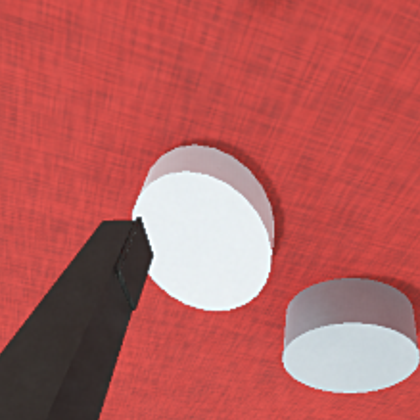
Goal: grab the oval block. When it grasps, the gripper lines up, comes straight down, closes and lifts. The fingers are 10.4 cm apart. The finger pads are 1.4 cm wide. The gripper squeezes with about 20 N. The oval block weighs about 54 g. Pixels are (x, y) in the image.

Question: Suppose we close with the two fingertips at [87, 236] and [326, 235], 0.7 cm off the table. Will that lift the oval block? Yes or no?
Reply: Yes
